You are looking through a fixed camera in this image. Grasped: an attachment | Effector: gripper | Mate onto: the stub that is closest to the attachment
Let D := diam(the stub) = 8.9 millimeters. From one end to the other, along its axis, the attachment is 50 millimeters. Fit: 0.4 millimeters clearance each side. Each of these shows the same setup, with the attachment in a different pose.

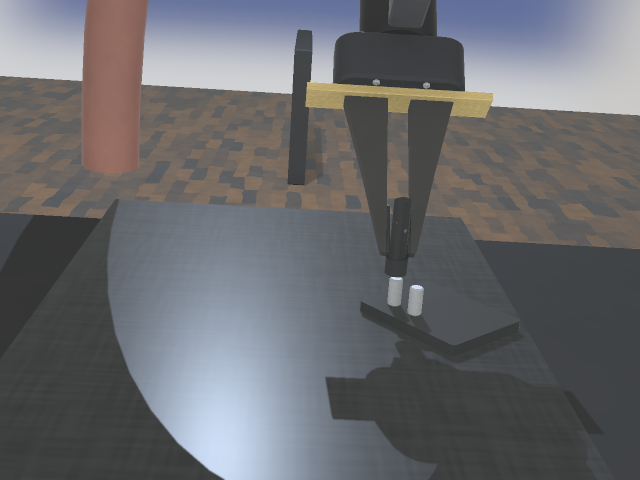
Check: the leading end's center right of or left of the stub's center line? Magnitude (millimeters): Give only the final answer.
1 mm left
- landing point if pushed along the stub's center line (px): [394, 280]

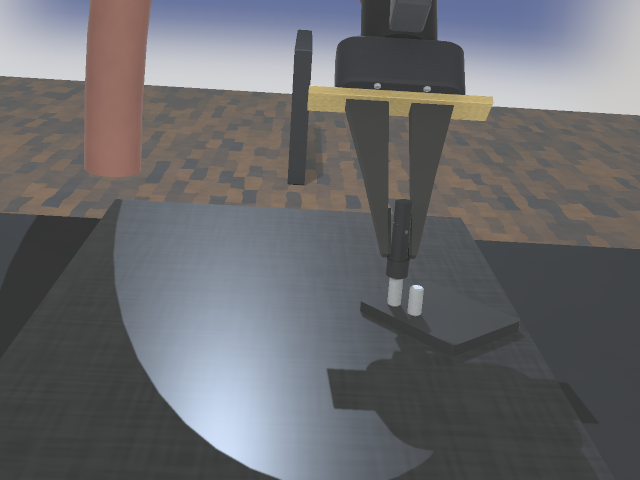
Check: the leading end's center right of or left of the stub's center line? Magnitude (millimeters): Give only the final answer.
0 mm
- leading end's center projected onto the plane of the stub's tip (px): [396, 278]
